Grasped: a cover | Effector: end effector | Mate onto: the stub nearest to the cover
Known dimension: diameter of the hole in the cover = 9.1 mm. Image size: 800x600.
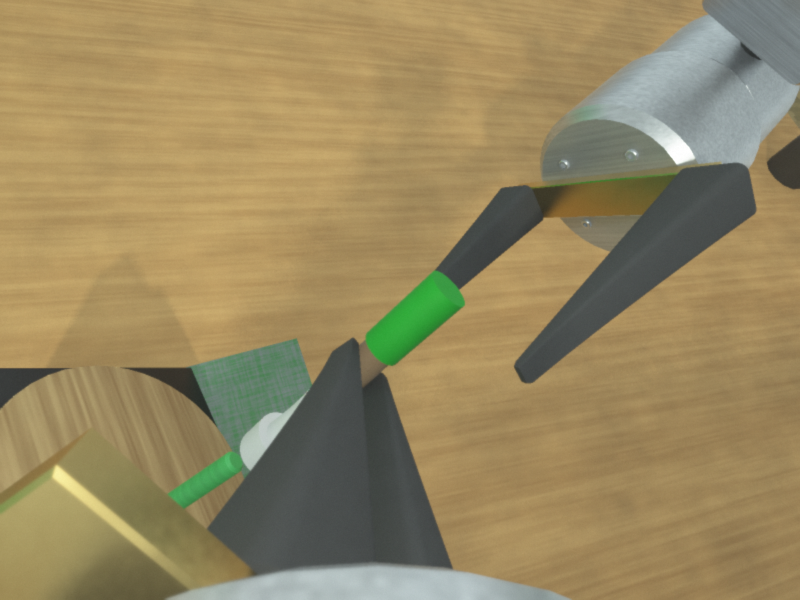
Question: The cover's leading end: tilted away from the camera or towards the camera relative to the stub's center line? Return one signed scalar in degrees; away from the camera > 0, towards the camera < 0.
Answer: 13
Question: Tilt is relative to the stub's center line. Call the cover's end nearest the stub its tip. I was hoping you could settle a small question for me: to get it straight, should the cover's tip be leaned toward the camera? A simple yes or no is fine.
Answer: Yes
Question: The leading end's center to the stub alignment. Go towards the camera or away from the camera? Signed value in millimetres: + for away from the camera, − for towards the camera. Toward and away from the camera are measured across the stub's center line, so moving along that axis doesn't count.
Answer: 1
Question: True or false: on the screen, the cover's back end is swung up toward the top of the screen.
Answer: True
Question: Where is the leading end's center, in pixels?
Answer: (263, 453)
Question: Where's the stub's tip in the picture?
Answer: (236, 460)
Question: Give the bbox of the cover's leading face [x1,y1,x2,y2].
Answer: [239, 430, 285, 478]
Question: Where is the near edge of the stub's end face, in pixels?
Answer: (231, 463)
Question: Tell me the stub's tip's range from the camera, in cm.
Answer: 19.7 cm
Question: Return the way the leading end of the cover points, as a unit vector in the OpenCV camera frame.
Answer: [-0.67, 0.62, 0.41]
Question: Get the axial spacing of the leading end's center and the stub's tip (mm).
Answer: 12
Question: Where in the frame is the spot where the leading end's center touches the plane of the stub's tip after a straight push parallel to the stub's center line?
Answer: (239, 469)
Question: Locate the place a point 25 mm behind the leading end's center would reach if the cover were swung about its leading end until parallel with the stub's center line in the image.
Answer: (315, 418)
